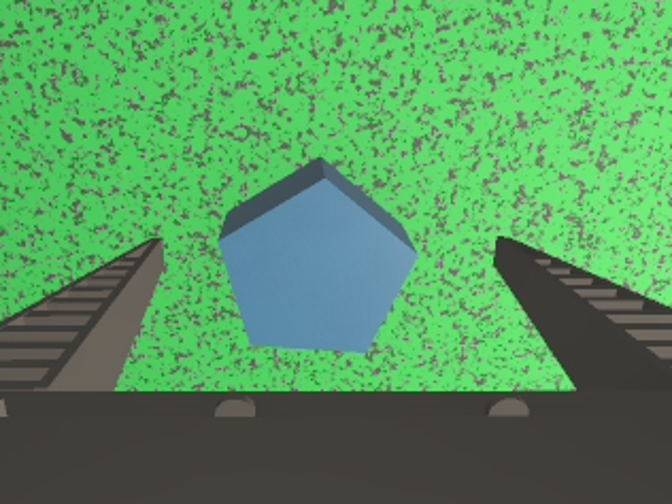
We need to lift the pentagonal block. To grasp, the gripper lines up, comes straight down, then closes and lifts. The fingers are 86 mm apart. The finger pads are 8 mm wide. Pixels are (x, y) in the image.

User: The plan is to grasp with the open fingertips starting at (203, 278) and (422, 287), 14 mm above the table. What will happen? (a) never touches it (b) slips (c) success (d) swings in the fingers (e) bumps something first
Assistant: c
